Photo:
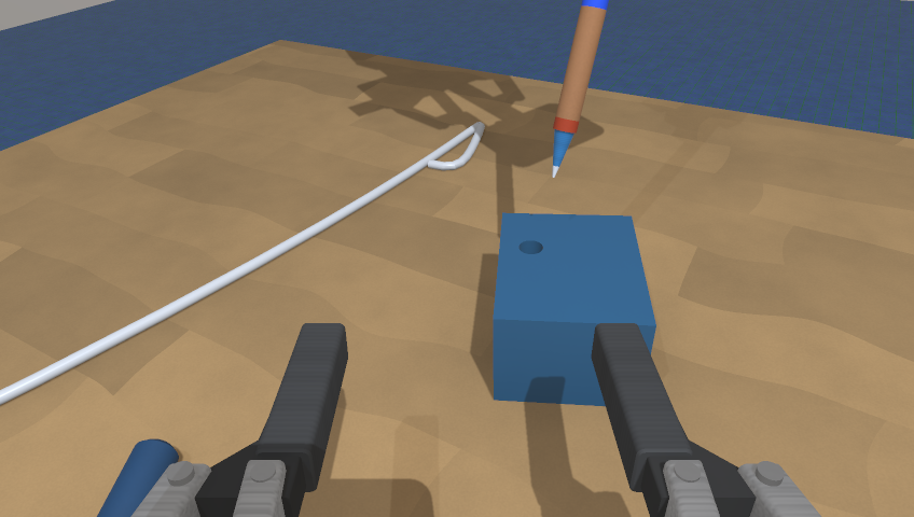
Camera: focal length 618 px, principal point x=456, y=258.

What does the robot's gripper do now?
Tilt the grasped pen's tail end 10° left and 19° closer to the camera, pivoting on its lower end. Move the grasped pen 6.9 mm left and 5.4 mm closer to the camera. Then slide it straight in.
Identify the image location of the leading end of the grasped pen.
x=553, y=177
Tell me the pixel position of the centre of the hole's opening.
x=530, y=247
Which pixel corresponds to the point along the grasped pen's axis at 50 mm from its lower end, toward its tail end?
x=588, y=31
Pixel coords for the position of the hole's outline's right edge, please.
x=543, y=247
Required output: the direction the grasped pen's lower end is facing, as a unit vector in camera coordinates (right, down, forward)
[-0.18, 0.93, 0.31]
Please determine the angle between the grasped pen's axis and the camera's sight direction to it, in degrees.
81°
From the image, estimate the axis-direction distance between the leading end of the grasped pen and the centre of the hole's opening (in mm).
27.2 mm
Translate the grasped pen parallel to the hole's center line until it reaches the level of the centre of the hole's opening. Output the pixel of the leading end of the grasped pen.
x=549, y=240
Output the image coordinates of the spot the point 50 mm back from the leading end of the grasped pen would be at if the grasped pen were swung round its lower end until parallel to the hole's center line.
x=561, y=34
